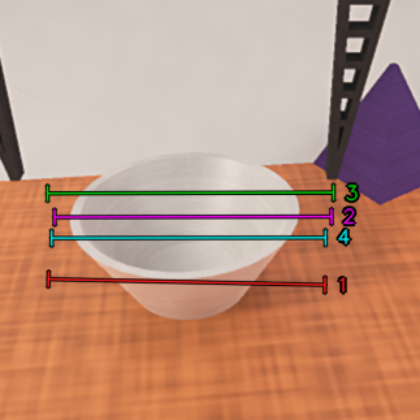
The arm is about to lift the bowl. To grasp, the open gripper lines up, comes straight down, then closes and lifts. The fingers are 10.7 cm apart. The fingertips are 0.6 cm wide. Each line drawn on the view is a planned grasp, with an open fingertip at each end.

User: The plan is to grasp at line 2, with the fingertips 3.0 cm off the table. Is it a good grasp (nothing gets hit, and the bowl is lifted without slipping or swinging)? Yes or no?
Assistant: Yes
